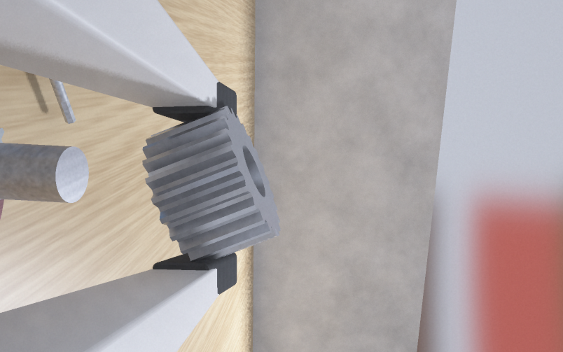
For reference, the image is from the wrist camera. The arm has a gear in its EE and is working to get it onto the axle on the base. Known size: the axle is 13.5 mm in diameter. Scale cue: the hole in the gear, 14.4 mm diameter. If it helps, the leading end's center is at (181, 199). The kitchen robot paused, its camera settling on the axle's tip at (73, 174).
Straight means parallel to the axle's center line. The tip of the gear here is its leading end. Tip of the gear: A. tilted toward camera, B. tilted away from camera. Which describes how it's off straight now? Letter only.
B
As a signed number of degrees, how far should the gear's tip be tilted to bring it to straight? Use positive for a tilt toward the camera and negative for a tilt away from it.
+2°
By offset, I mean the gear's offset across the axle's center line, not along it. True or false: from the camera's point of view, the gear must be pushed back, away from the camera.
False
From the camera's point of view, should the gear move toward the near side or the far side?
Toward the near side.
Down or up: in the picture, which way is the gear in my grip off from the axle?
down
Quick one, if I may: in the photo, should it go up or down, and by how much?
Up, 4.7 mm
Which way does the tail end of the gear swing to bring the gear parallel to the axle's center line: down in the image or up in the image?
Down
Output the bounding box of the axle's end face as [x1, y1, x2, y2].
[55, 146, 88, 202]
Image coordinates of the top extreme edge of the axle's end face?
(75, 146)
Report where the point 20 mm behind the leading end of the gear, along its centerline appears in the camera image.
(252, 171)
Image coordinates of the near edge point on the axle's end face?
(55, 173)
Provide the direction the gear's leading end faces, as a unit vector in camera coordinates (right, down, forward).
[-0.93, 0.36, 0.03]
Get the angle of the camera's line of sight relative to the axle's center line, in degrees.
59°
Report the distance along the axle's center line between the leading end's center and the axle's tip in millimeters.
23.1 mm
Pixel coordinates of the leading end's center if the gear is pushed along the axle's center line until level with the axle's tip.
(92, 194)
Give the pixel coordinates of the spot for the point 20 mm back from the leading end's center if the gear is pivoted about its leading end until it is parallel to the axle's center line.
(258, 203)
